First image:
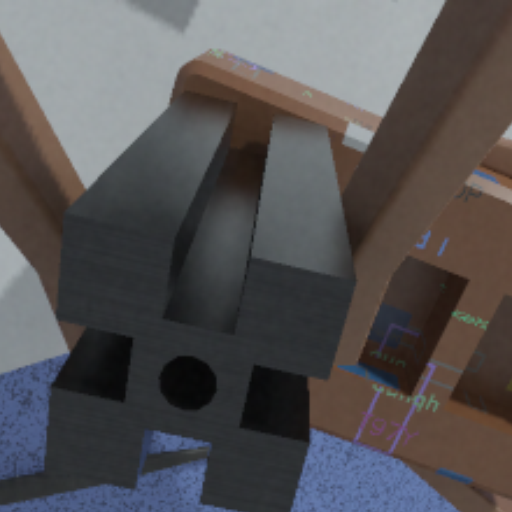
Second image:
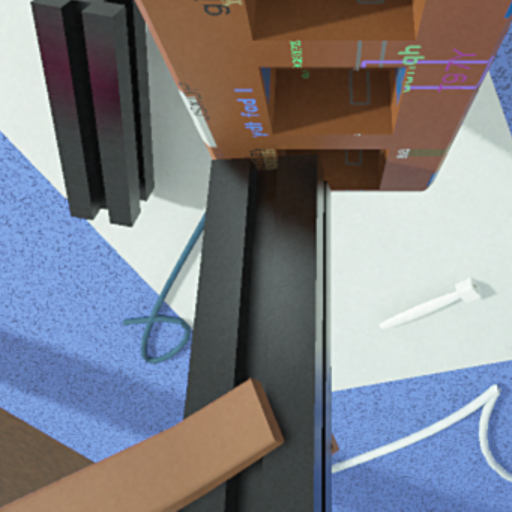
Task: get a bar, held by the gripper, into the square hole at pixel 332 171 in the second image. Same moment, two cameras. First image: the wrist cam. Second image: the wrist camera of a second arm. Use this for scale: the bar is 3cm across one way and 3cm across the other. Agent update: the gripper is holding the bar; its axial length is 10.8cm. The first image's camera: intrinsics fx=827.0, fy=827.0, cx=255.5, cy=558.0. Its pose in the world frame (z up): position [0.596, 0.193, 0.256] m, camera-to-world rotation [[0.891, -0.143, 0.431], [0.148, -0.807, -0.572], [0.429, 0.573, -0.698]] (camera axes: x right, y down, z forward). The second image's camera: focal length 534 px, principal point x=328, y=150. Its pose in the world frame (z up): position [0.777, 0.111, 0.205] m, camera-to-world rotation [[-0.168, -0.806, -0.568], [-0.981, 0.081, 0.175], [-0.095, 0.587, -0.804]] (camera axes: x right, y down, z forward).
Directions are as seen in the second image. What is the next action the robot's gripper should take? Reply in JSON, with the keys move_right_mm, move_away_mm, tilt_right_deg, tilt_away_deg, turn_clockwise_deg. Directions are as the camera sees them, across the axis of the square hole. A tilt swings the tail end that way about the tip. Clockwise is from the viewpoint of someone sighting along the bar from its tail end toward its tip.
{"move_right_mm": 16.9, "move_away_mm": -1.1, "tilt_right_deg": 0, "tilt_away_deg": 1, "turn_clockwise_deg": 7}

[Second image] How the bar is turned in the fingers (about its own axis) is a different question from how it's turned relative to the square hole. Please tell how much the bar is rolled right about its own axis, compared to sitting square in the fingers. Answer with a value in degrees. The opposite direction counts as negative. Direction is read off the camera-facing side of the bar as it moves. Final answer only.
11

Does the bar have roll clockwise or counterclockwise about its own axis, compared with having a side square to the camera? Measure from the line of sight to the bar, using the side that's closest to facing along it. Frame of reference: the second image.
counterclockwise

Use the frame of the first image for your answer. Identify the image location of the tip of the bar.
x=241, y=184

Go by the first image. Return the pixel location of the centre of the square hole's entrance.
x=219, y=257

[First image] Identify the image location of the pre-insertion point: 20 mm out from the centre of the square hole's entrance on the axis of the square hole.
x=209, y=283

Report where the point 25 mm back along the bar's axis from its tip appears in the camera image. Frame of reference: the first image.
x=234, y=210

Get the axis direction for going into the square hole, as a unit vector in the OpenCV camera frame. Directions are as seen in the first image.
[0.06, -0.57, 0.82]

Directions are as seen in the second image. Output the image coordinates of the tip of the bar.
x=275, y=178

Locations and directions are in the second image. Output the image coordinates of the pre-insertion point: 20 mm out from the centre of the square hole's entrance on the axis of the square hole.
x=332, y=236

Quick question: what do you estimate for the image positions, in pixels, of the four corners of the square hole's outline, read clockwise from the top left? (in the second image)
x=275, y=149, x=389, y=149, x=379, y=189, x=284, y=189

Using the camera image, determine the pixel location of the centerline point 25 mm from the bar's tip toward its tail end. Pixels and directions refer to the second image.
x=271, y=260

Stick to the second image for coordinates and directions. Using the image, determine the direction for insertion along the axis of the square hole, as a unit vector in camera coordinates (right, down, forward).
[0.00, -0.91, 0.42]

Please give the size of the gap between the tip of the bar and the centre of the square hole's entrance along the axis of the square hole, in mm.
2.1

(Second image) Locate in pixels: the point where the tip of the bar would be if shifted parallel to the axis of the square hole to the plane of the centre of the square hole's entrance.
x=276, y=171

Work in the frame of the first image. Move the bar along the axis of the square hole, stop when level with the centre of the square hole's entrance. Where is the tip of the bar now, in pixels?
x=242, y=182

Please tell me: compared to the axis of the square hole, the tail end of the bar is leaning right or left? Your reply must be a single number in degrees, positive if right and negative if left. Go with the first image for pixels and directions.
1
